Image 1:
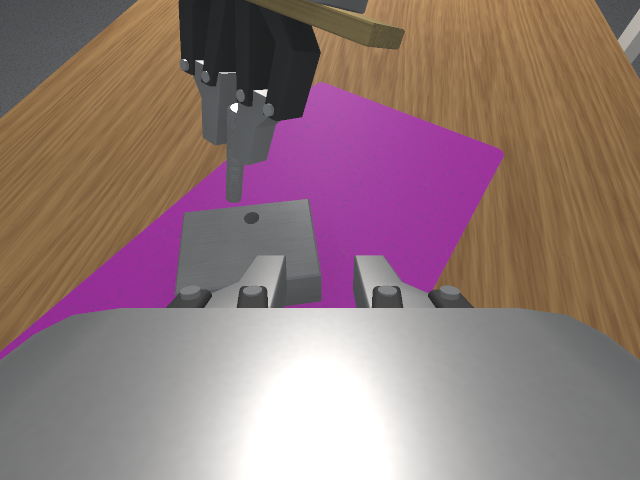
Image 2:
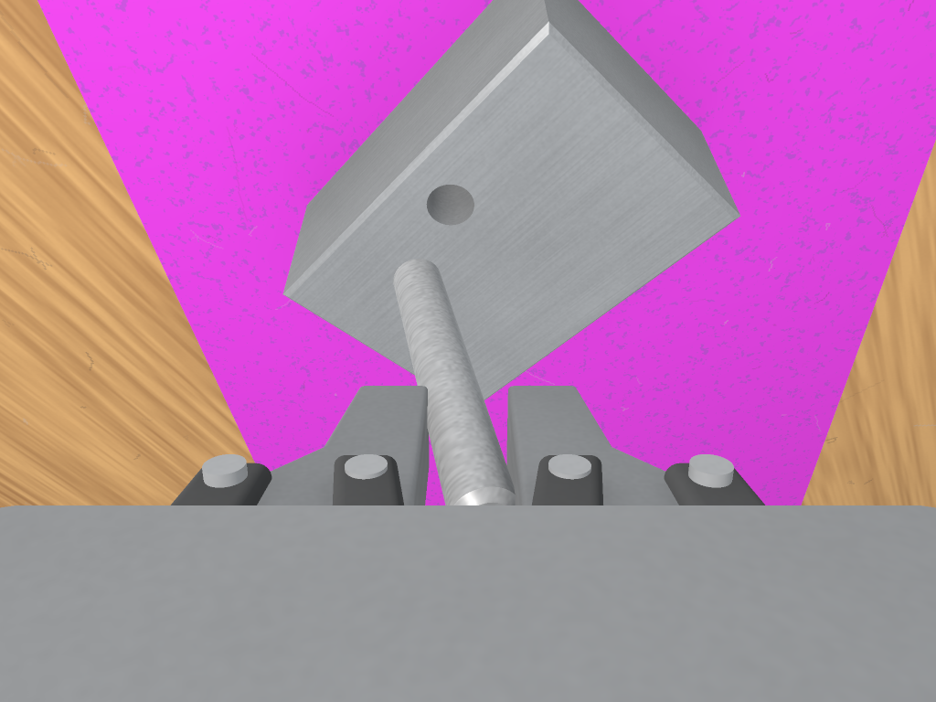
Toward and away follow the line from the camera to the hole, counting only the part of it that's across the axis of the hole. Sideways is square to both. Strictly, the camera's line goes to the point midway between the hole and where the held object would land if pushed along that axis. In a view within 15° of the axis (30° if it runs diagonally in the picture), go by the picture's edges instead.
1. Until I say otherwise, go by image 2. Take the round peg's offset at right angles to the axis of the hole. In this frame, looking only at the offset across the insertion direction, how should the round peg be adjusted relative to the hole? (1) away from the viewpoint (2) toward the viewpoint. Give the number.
2

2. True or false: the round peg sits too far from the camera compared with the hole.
True

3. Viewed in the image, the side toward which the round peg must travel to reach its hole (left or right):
Right

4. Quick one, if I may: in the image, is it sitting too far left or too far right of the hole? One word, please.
left

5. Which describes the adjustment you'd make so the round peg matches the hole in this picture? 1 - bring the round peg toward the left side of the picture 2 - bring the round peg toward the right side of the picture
2

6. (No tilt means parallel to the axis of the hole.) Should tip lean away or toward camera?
toward

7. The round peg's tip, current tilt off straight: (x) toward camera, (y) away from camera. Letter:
y

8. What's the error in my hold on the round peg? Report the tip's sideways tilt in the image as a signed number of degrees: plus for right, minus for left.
-10°

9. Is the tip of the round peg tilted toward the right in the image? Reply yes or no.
no

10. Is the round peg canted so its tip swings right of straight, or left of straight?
Left
